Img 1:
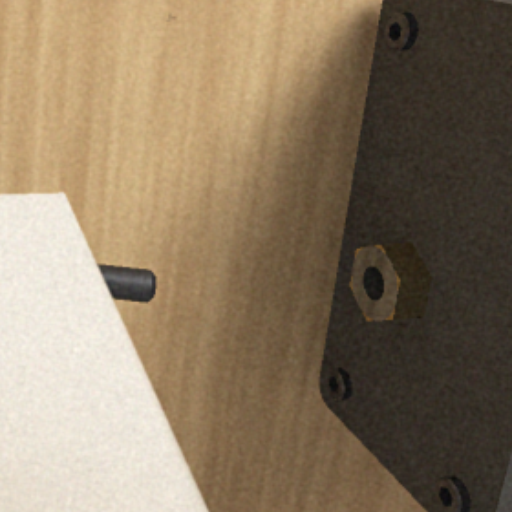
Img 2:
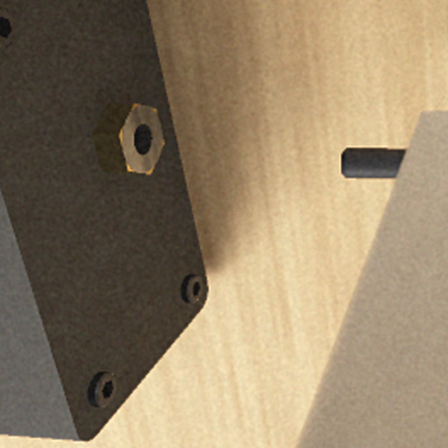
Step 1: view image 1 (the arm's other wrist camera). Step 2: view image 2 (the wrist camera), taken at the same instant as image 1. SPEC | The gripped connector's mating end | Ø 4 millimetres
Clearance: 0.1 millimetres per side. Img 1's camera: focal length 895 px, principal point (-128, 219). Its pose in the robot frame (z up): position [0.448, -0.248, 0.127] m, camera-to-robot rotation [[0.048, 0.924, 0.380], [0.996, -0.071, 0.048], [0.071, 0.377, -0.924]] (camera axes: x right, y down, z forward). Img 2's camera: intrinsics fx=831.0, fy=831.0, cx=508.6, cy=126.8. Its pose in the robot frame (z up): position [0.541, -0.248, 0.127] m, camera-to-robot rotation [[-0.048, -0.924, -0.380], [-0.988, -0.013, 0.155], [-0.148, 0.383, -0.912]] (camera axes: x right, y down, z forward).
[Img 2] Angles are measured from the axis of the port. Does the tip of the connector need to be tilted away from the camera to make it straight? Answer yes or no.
yes
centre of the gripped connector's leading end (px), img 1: (153, 286)
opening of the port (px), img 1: (373, 283)
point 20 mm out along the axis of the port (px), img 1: (213, 295)
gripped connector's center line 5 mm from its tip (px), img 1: (110, 282)
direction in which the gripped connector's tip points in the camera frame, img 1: [0.99, 0.11, -0.13]
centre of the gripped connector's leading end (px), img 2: (341, 162)
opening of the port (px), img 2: (142, 139)
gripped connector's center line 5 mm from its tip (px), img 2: (381, 163)
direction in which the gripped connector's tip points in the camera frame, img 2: [-1.00, -0.02, -0.10]
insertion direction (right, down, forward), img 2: [-0.99, -0.01, 0.15]
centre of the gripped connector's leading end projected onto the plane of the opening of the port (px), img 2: (142, 158)
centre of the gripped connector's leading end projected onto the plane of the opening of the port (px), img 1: (382, 269)
